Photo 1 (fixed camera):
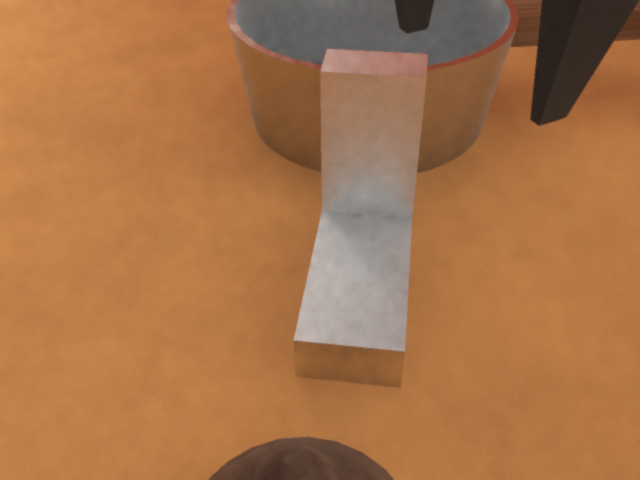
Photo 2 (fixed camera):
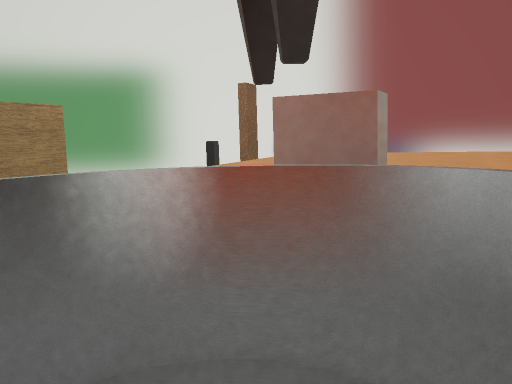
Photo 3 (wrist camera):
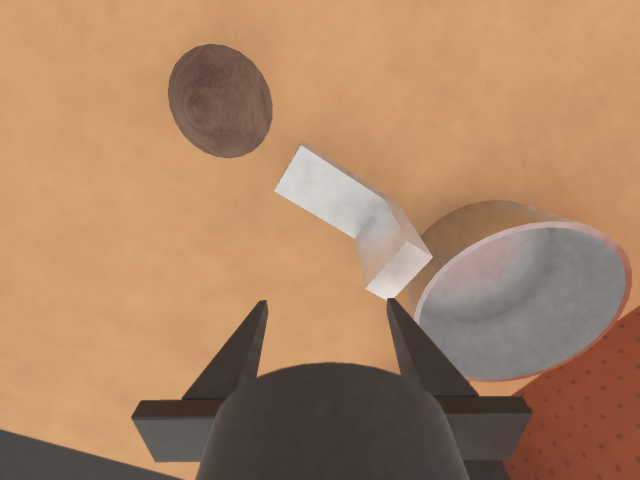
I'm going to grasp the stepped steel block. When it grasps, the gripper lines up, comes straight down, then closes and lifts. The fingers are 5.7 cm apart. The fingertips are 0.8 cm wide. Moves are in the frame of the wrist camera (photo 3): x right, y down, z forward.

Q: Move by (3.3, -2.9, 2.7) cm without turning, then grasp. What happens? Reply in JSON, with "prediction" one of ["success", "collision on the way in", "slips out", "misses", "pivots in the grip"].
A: {"prediction": "success"}

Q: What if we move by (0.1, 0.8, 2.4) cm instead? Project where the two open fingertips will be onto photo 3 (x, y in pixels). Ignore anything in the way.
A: (277, 310) and (378, 309)

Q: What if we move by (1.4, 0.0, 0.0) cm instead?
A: (296, 306) and (416, 303)

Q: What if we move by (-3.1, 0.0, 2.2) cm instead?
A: (218, 297) and (320, 295)

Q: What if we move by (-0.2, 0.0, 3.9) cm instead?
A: (275, 291) and (369, 290)

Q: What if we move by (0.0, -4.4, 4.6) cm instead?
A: (280, 221) and (370, 219)

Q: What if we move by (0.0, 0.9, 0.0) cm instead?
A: (267, 324) and (386, 322)

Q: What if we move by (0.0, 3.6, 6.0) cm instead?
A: (283, 339) and (366, 337)
